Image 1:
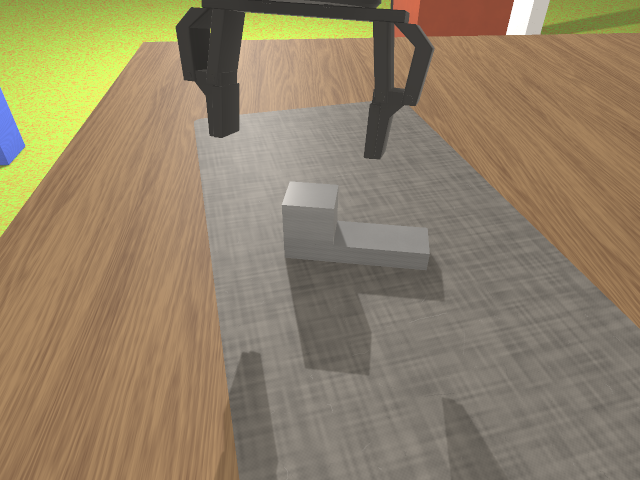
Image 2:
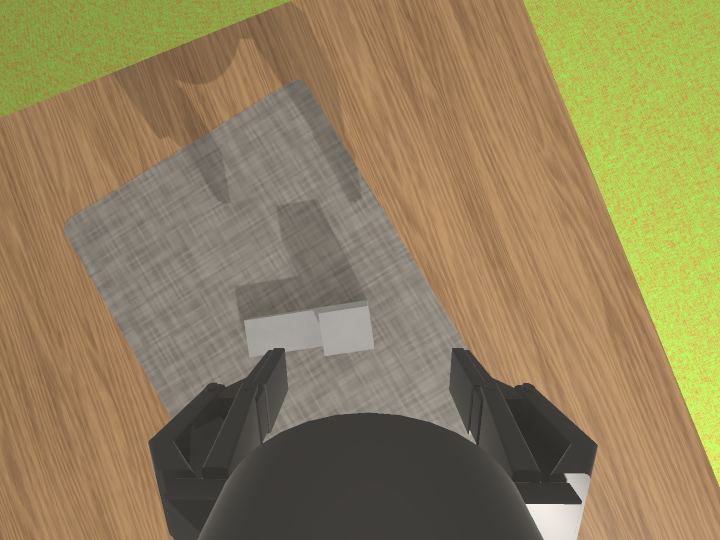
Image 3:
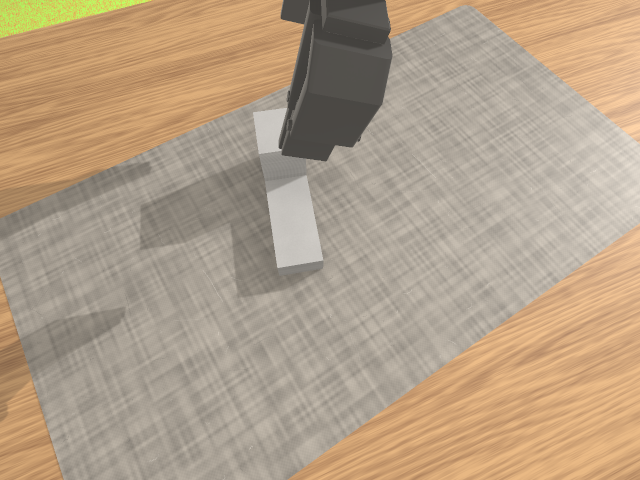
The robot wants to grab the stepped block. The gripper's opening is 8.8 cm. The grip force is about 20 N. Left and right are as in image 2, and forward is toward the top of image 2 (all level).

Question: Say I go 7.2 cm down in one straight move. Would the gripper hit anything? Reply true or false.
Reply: true
